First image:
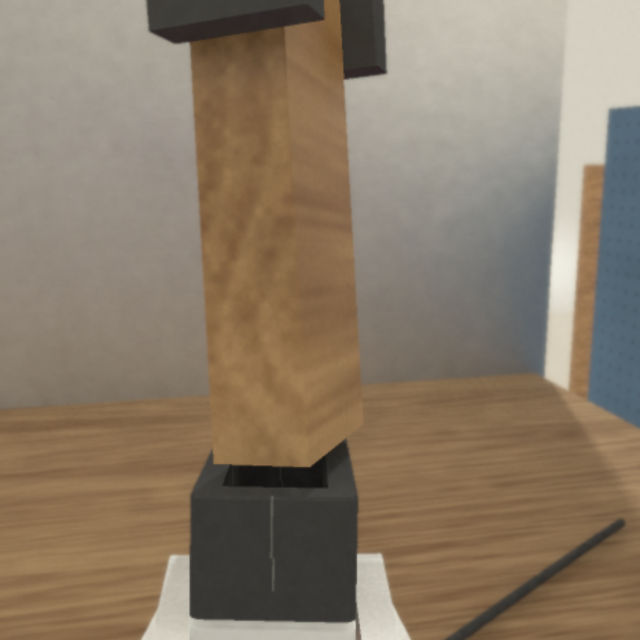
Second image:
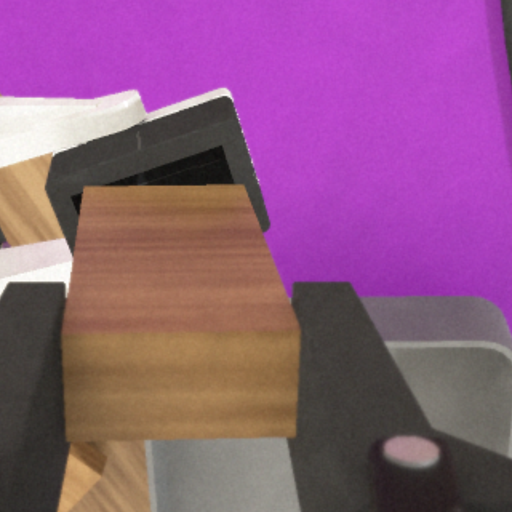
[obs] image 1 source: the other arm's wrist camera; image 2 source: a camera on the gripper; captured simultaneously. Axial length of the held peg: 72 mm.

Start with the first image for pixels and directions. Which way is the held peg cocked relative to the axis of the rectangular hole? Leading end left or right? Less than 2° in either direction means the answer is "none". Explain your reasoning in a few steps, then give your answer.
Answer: Leading end at (295, 442)
50 mm back along its center line: (277, 119)
If it were straight, that would be at (300, 116)
The difference has a component of 23.3 px left
At about 6.52 px/mm, that's 23.3 / 6.52 = 3.6 mm
Its rear end leans asin(3.6 / 50) = 4° that way, so its leading end points right
Final answer: right
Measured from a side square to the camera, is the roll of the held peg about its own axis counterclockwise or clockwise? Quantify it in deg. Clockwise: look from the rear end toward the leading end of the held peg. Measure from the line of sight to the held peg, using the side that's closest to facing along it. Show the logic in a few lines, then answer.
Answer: Across its leading end, its midline runs from (253, 441) to (339, 443)
Square to the camera, that would run from (249, 444) to (341, 439)
So it's rolled about 21° clockwise
Final answer: clockwise, 21°
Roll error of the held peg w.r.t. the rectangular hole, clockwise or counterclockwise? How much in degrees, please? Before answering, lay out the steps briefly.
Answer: Across its leading end, its midline runs from (253, 441) to (339, 443)
Matched to the rectangular hole, that would run from (249, 444) to (341, 439)
So it's rolled about 19° clockwise
Final answer: clockwise, 19°
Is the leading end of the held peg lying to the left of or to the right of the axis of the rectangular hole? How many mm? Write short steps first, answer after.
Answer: Leading end at (295, 442), rectangular hole at (279, 457)
Gap along the axis ≈ 2.4 mm
Pushed straight in, it lands at (295, 457)
Its miss has a component of 16.3 px right
Scale that way ≈ 6.45 px/mm
Offset = 16.3 / 6.45 = 2.5 mm
Final answer: right, 2.5 mm
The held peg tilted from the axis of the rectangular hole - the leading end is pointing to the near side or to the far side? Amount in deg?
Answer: near side, 2°
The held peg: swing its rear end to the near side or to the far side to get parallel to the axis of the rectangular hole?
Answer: near side
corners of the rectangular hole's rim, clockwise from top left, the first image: (240, 433), (323, 435), (328, 488), (221, 486)
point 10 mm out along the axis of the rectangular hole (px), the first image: (280, 393)
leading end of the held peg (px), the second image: (164, 224)
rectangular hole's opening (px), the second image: (158, 207)
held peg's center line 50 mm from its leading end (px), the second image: (174, 322)
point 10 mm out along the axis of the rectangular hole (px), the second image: (159, 227)
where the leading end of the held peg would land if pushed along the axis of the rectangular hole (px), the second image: (164, 219)
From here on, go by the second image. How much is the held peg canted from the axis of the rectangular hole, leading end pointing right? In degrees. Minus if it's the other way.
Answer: -1
